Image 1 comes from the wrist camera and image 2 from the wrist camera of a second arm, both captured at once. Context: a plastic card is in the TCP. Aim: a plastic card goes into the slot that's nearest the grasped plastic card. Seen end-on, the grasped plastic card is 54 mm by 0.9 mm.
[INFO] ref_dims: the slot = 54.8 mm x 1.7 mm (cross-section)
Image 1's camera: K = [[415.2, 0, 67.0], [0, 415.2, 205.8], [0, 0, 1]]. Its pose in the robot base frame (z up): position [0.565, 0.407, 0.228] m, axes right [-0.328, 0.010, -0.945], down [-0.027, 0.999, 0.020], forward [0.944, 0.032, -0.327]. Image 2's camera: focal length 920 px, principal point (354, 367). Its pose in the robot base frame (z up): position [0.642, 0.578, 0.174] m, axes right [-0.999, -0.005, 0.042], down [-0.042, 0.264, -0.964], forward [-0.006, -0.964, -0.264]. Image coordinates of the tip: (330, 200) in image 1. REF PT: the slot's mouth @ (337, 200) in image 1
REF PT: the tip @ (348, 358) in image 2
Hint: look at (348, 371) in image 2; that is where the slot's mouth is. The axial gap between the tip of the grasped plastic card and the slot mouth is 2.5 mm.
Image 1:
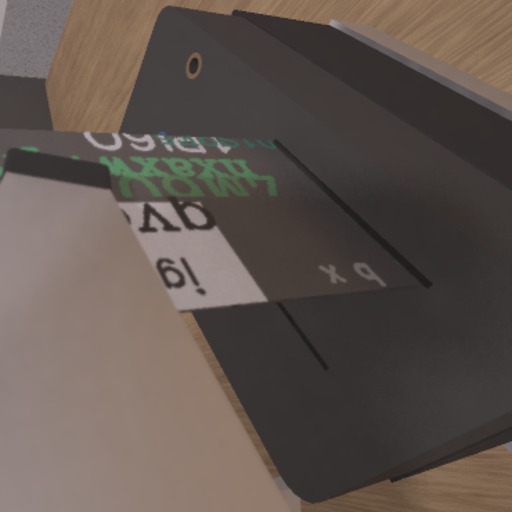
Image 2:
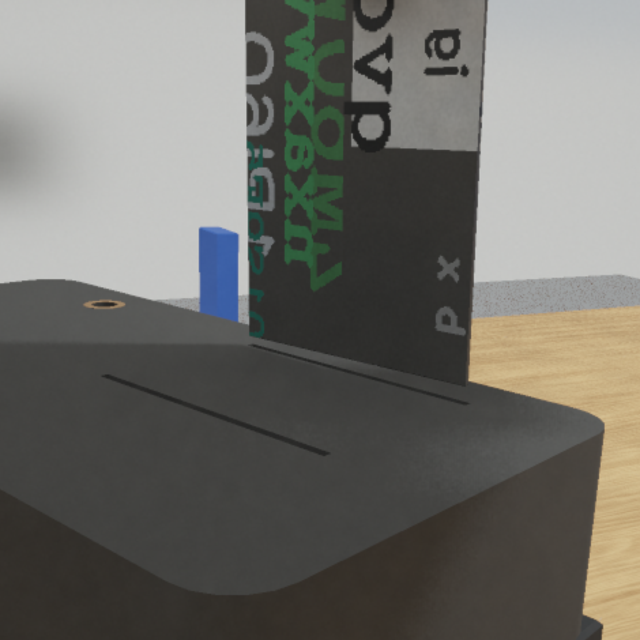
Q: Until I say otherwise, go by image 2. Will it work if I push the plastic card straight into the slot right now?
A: Yes. It's lined up and straight, so slide it straight in.
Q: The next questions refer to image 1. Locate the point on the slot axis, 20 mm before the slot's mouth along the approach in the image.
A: (277, 201)
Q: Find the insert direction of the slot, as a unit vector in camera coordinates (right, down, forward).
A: [0.94, -0.02, 0.33]
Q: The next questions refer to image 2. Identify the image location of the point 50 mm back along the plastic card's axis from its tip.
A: (352, 82)
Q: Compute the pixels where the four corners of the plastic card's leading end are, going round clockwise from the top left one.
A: (253, 337), (256, 336), (461, 384), (458, 385)
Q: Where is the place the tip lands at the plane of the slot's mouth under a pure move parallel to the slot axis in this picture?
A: (347, 371)
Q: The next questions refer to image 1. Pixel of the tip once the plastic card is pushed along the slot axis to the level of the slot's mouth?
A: (337, 200)
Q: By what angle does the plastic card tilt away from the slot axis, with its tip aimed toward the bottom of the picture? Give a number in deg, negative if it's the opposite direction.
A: 0.3
